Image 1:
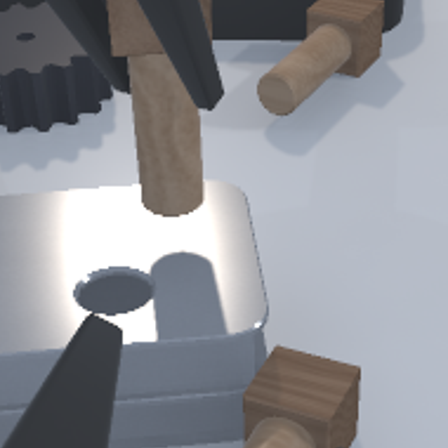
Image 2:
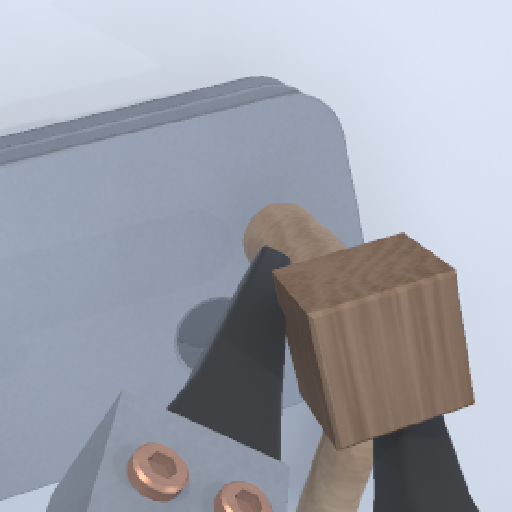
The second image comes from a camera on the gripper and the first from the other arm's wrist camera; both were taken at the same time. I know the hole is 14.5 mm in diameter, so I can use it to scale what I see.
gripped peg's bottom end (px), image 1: (172, 201)
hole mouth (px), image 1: (114, 290)
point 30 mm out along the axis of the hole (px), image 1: (98, 151)
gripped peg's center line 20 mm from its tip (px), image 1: (166, 110)
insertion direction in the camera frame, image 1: [0.02, 0.74, 0.68]
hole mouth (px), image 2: (220, 340)
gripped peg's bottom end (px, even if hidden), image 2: (280, 239)
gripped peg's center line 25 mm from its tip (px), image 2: (326, 288)
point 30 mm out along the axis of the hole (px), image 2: (260, 415)
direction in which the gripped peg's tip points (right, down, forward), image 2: [-0.31, -0.33, 0.89]
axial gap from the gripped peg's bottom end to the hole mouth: 7.8 mm
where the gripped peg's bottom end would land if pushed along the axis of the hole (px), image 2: (269, 227)
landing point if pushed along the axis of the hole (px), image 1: (175, 234)

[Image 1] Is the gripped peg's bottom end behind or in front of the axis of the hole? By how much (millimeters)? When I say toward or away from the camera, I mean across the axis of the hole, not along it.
behind, 17.1 mm

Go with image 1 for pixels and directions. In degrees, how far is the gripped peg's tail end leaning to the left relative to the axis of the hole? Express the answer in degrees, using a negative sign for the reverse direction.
0

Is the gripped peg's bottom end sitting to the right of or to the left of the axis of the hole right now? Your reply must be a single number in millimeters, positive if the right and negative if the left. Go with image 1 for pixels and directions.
12.9

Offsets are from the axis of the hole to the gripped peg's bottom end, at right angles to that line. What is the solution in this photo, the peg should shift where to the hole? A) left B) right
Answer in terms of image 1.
A

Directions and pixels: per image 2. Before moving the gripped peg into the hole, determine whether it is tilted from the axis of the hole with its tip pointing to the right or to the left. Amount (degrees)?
0°

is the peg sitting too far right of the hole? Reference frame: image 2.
yes

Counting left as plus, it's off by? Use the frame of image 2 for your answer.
-9.2 mm
